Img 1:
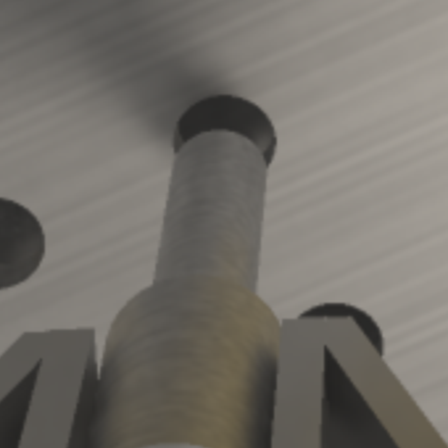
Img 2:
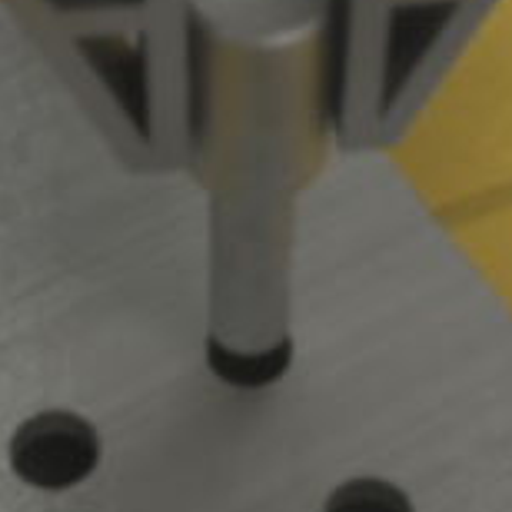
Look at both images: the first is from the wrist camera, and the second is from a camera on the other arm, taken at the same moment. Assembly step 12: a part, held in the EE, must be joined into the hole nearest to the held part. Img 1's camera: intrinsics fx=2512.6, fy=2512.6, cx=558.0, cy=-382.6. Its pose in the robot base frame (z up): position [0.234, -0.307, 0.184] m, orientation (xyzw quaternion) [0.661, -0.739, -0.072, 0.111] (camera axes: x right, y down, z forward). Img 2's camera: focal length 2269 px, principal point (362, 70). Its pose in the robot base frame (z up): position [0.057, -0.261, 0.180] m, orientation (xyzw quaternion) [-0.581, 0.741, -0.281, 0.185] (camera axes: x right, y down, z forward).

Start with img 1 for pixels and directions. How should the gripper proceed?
It's lined up and straight, so push it straight in.
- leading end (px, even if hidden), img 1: (220, 169)
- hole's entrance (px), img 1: (224, 142)
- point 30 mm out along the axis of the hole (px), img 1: (194, 372)
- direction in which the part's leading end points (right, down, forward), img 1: [-0.07, -0.25, 0.96]
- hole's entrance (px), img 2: (249, 349)
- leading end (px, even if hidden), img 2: (249, 324)
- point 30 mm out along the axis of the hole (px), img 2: (255, 127)
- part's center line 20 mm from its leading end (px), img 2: (253, 178)
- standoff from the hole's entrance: 3.9 mm
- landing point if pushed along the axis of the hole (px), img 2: (248, 350)
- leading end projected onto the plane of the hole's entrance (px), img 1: (223, 143)
